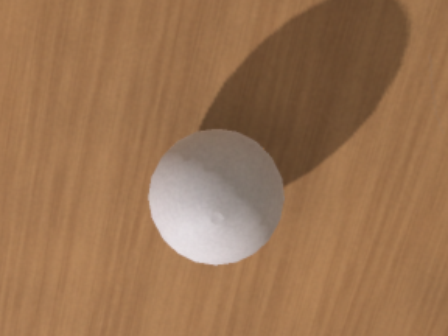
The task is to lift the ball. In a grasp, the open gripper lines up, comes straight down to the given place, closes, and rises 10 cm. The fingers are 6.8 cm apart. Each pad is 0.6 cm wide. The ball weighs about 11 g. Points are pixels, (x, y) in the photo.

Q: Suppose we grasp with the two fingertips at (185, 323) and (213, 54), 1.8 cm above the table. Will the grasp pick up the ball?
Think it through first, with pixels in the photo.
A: Way in: clear.
The fingers overlap it by 1.4 cm from their tips.
Width at the pads: 3.1 cm
Once gripped, the pads press on it about 15° from head-on.
Weight: about 11 g
Center of mass: (216, 197), 0.4 cm horizontally from the middle of where it's gripped
The pads can hold that.
Answer: Yes.
